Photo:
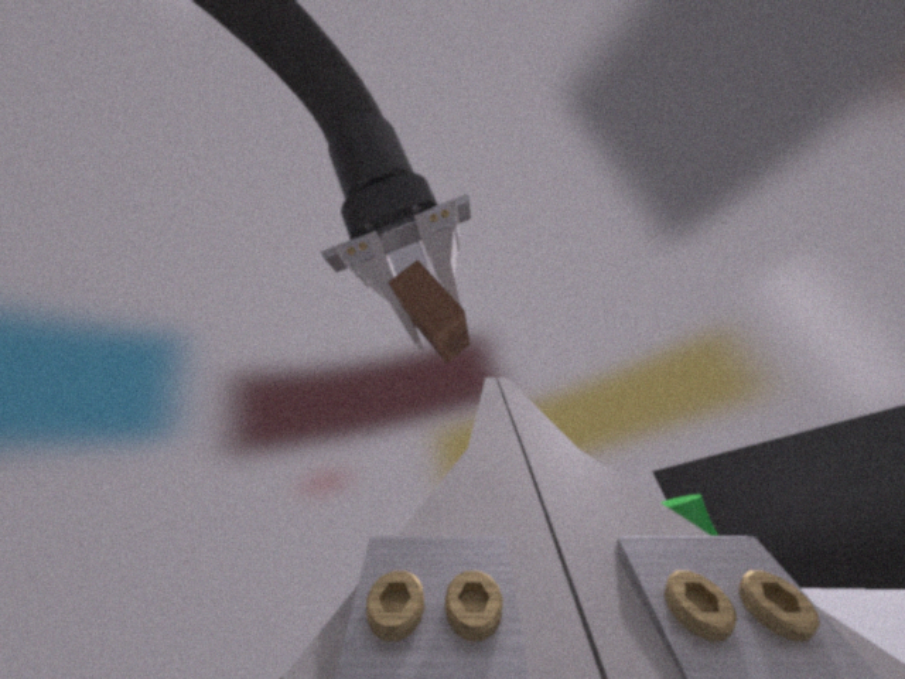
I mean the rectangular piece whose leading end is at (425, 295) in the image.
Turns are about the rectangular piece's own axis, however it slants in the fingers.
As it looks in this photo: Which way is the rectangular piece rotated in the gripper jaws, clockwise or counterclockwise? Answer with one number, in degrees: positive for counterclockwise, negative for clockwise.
18
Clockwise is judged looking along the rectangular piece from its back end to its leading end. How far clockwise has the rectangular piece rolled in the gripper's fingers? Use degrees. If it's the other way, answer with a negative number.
18
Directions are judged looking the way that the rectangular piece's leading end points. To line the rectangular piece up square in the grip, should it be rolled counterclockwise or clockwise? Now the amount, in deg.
counterclockwise, 18°
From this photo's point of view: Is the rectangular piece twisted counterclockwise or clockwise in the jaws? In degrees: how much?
counterclockwise, 18°
